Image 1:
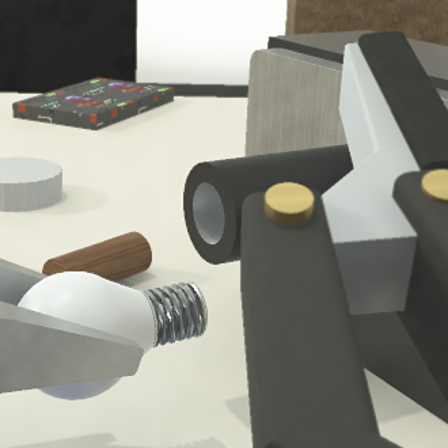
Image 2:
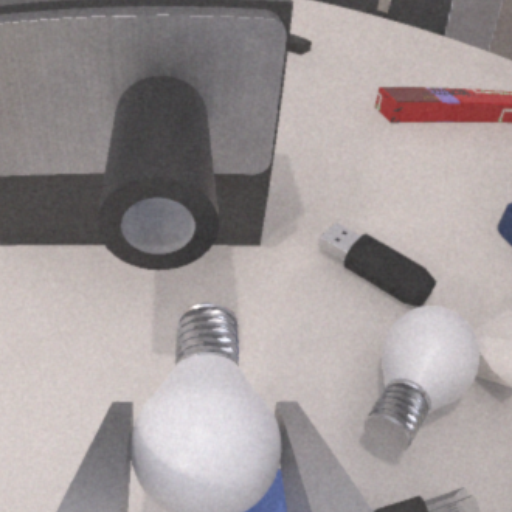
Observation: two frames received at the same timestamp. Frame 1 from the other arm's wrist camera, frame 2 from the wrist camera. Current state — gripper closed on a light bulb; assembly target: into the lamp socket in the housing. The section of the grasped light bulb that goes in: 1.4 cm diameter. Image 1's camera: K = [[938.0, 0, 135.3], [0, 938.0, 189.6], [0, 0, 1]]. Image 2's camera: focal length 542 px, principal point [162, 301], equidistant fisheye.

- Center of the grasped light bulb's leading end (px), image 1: [195, 308]
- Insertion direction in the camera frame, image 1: [0.90, -0.12, 0.43]
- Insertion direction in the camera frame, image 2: [0.01, -0.75, 0.67]
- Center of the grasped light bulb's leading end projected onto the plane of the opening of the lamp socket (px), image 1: [228, 302]
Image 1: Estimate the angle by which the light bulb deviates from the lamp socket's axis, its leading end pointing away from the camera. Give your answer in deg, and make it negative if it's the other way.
-3
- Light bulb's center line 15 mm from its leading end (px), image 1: [139, 320]
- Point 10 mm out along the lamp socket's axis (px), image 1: [173, 218]
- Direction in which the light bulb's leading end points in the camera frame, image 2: [0.05, -0.77, 0.64]
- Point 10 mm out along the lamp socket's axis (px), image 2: [157, 259]
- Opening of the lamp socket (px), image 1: [208, 213]
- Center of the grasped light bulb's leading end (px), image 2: [207, 320]
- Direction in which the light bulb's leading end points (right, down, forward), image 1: [0.91, -0.15, 0.38]
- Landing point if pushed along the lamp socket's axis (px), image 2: [205, 290]
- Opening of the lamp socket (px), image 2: [158, 227]
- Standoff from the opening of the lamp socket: 9.3 mm
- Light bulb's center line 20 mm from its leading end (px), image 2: [206, 397]
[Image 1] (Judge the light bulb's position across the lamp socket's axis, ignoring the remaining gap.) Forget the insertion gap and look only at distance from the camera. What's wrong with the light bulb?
Too close to the camera.
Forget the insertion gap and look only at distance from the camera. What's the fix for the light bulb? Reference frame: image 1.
Move it away from the camera.
